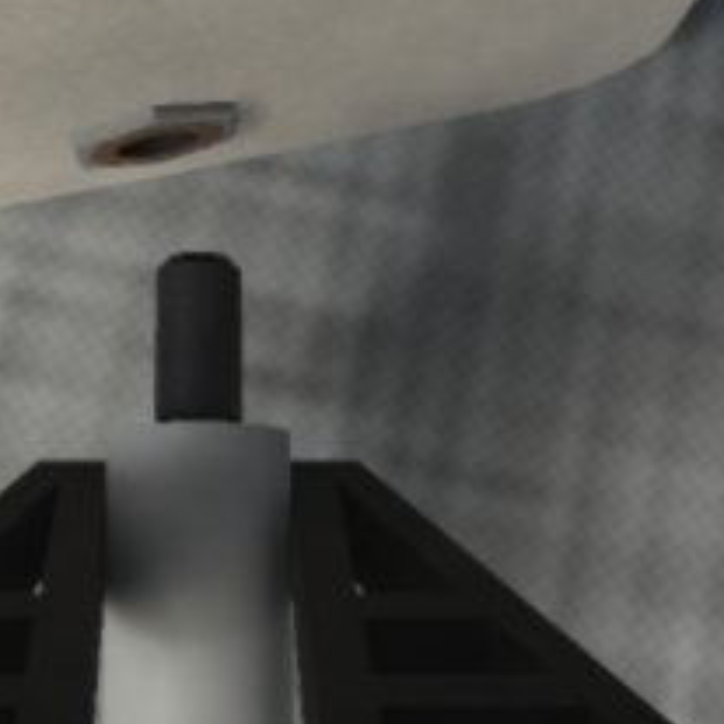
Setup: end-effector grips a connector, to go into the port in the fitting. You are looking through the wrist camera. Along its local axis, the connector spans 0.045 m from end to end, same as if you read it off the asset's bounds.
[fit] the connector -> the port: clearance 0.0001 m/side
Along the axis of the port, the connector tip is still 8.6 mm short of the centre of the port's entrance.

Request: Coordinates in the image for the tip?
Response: [198, 257]

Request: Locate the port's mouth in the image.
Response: [157, 144]

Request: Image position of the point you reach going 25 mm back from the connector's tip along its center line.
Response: [198, 670]

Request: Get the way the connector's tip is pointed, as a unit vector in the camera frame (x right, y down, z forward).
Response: [0.00, -0.95, 0.31]

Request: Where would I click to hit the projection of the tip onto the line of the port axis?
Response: [182, 270]

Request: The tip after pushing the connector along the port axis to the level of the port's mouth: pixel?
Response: [172, 129]

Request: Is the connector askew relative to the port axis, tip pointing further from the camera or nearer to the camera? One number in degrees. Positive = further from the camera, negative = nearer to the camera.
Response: 0.8

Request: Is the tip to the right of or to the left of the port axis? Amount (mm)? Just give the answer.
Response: right, 1.1 mm

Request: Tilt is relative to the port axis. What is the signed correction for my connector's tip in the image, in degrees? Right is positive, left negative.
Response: -11.4°

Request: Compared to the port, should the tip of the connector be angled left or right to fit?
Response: Left.

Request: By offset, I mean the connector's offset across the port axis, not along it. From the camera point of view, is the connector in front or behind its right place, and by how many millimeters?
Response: In front, 3.1 mm

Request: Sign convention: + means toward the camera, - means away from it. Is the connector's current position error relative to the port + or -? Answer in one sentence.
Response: The error is +.

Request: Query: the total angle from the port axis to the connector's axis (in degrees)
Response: 11.4 degrees
